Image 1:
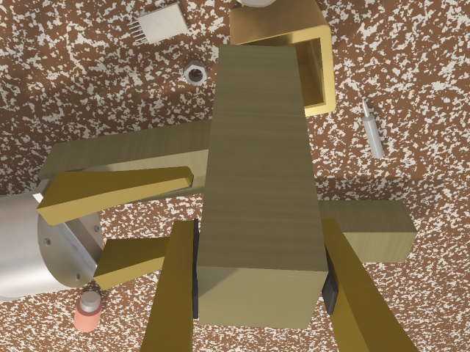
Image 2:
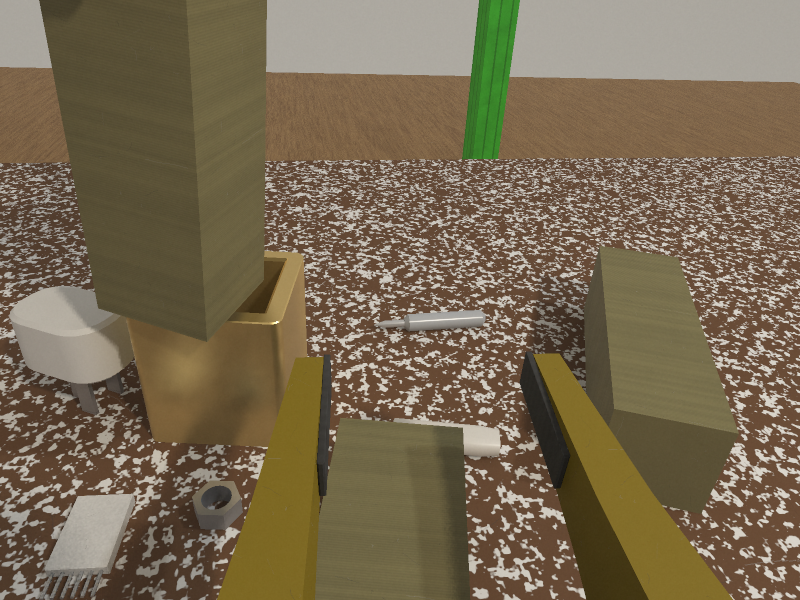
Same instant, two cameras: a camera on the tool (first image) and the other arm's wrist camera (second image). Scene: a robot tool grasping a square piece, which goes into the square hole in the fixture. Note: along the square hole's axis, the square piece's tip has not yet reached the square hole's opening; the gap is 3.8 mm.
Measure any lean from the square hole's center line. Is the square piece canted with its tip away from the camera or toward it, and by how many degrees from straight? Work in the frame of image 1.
Tip toward the camera, 5°
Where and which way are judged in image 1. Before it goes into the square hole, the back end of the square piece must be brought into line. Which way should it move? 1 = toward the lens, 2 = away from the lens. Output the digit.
1
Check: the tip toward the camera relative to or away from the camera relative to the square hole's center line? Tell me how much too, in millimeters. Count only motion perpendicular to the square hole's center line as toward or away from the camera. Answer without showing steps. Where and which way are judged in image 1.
toward, 7 mm
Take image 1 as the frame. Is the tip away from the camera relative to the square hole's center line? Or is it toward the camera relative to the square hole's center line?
toward
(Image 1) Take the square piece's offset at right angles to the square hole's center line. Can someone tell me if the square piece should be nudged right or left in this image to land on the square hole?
It should be nudged right.
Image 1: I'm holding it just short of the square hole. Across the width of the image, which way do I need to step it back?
To the right.
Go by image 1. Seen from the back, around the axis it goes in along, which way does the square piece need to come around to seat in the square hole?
Counterclockwise
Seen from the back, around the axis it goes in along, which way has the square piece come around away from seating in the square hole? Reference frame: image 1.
Clockwise
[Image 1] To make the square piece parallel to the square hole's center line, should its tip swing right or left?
left
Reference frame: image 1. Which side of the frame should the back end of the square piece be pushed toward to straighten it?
Right
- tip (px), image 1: (254, 78)
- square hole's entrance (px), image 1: (286, 80)
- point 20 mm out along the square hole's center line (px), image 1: (291, 100)
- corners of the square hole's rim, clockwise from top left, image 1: (244, 55), (318, 39), (324, 103), (258, 116)
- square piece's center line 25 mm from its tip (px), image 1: (255, 108)
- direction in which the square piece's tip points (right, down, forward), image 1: [0.03, -0.72, 0.70]
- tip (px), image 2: (186, 293)
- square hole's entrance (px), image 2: (222, 280)
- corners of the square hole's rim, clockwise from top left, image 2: (186, 254), (284, 259), (263, 311), (149, 305)
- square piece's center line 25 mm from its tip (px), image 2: (180, 223)
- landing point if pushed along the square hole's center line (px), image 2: (187, 303)
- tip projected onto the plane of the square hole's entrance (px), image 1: (254, 74)
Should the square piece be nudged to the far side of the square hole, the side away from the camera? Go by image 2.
Yes
